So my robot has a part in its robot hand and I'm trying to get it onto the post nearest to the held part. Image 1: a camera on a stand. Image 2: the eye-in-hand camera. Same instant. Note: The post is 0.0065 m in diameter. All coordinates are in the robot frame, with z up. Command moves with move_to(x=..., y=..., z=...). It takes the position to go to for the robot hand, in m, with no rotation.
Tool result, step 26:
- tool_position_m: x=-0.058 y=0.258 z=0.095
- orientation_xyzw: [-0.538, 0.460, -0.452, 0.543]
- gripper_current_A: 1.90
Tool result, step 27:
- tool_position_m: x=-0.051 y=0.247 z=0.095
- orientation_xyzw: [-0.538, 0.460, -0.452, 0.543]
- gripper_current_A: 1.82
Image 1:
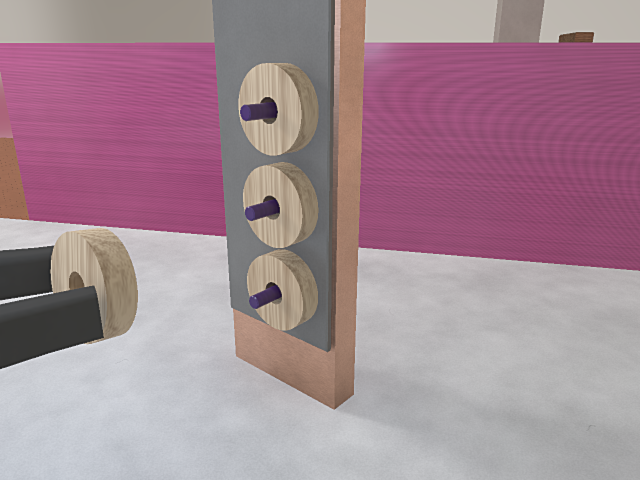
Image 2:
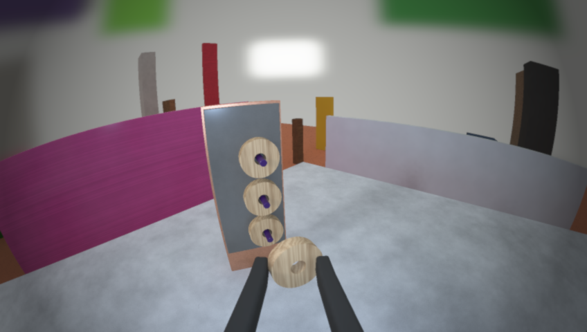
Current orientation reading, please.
[-0.538, 0.460, -0.452, 0.543]

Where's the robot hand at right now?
x=-0.051 y=0.247 z=0.095

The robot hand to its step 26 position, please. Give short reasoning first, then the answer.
Now at x=-0.051 y=0.247 z=0.095
Move by x=-0.007 y=0.011 z=0.000
x: -0.051 - 0.007 = -0.058
y: 0.247 + 0.011 = 0.258
z: 0.095 + 0.000 = 0.095
=> move_to(x=-0.058, y=0.258, z=0.095)
